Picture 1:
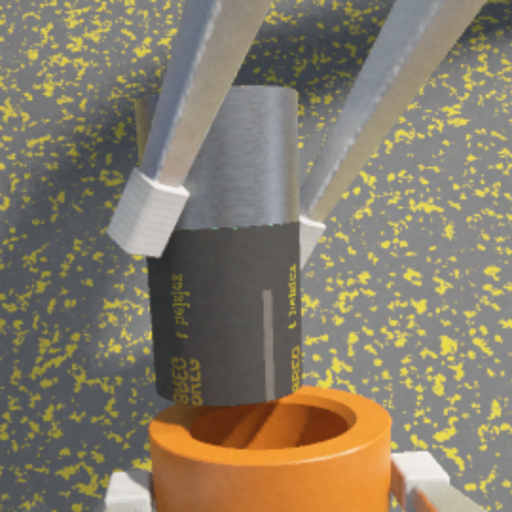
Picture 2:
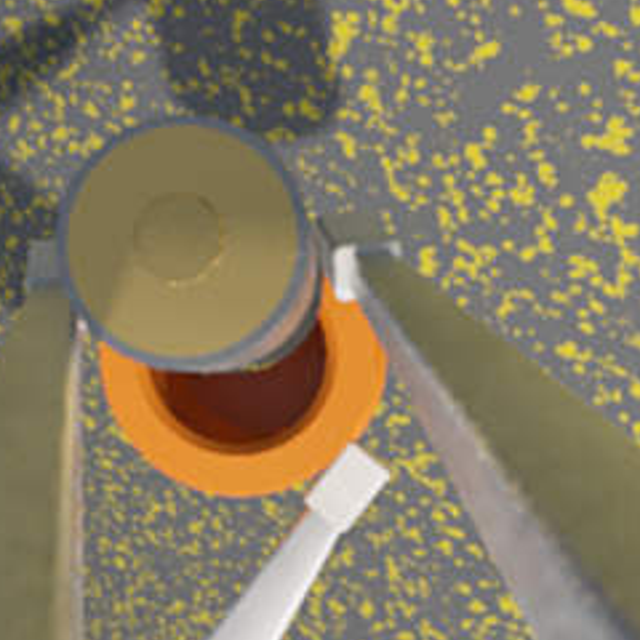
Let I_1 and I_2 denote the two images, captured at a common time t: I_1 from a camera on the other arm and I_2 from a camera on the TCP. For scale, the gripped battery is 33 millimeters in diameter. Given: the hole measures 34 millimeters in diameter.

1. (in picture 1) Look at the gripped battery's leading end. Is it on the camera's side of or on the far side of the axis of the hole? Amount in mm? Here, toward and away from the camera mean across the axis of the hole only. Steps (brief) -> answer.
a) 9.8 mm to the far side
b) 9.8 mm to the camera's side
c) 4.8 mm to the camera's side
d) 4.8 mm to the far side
Tip at (228, 387), hole at (267, 418)
Gap along the axis ≈ 4.6 mm
Pushed straight in, it lands at (229, 406)
Its miss has a component of 13.8 px away from the camera
Scale that way ≈ 1.41 px/mm
Offset = 13.8 / 1.41 = 9.8 mm
Answer: a

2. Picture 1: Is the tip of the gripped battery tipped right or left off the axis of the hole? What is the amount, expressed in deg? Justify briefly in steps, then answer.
Tip at (228, 387)
50 mm back along its center line: (218, 153)
If it were straight, that would be at (215, 153)
The difference has a component of 2.7 px right
At about 4.85 px/mm, that's 2.7 / 4.85 = 0.6 mm
Its tail end leans asin(0.6 / 50) = 1° that way, so its tip points left
Answer: 1 degree left

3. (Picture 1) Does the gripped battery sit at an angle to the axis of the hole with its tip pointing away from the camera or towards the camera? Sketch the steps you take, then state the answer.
If it were straight, the gripped battery would be seen about 74° from end-on
It's seen about 76° from end-on
Its tail end leans 76 - 74 = 2° away from the camera, so its tip points towards the camera
Answer: towards

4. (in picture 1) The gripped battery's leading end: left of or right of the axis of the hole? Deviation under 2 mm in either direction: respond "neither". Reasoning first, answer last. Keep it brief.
Tip at (228, 387), hole at (267, 418)
Gap along the axis ≈ 4.6 mm
Pushed straight in, it lands at (229, 406)
Its miss has a component of 36.9 px left
Scale that way ≈ 4.53 px/mm
Offset = 36.9 / 4.53 = 8.1 mm
Answer: left
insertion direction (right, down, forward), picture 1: [0.07, 0.95, 0.31]
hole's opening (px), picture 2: (233, 351)
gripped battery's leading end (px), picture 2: (232, 280)
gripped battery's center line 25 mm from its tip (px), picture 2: (215, 266)
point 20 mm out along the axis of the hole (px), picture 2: (216, 350)
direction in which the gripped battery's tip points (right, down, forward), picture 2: [0.23, 0.19, 0.96]
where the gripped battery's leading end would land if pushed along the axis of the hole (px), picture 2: (236, 282)
